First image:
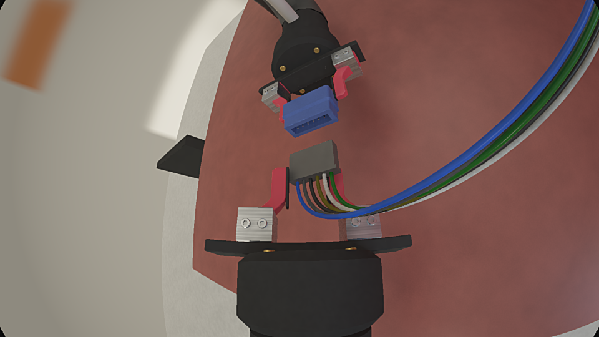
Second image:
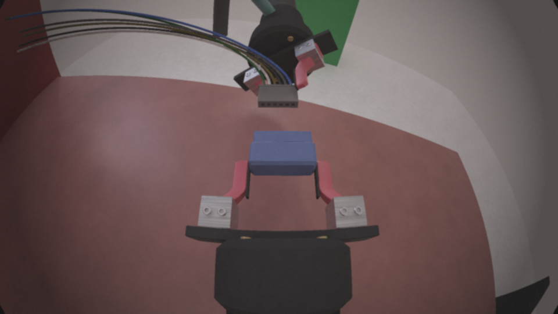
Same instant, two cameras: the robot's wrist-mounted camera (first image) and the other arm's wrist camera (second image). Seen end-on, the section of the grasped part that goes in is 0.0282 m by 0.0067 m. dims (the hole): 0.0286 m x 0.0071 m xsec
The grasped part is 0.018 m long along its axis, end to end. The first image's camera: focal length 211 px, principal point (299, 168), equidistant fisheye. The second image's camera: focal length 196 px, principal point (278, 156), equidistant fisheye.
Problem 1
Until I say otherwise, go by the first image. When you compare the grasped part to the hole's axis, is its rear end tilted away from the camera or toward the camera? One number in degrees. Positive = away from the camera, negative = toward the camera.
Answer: 0
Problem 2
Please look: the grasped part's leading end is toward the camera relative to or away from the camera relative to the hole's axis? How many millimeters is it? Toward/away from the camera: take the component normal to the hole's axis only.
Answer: toward, 6.1 mm
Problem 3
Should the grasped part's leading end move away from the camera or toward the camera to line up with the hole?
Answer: away
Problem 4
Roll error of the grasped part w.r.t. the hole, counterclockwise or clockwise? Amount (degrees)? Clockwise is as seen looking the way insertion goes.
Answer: 0 deg
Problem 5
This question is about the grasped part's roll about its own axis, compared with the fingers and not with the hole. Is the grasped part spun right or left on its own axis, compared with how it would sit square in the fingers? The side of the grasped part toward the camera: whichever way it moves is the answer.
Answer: left
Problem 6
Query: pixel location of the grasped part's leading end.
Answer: (312, 149)
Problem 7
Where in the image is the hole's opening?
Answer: (310, 124)
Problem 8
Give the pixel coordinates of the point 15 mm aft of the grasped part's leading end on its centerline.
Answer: (313, 172)
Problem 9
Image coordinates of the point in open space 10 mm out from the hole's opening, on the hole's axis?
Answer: (311, 136)
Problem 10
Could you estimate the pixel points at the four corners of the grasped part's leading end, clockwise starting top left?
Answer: (289, 154), (331, 138), (336, 144), (295, 158)
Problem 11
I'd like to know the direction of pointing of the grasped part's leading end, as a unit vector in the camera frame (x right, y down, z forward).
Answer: [-0.01, -0.88, 0.48]
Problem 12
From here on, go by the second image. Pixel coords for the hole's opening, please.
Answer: (282, 137)
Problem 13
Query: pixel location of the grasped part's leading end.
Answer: (278, 104)
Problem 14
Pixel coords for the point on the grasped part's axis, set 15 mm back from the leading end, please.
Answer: (278, 90)
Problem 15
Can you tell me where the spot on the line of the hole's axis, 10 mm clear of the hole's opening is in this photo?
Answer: (282, 125)
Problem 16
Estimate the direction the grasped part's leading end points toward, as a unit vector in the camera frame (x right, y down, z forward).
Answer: [0.00, 0.86, -0.51]
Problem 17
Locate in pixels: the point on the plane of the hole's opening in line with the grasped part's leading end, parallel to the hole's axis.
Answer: (277, 132)
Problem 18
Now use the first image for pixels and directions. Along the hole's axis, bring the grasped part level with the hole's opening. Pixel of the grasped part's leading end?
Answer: (310, 118)
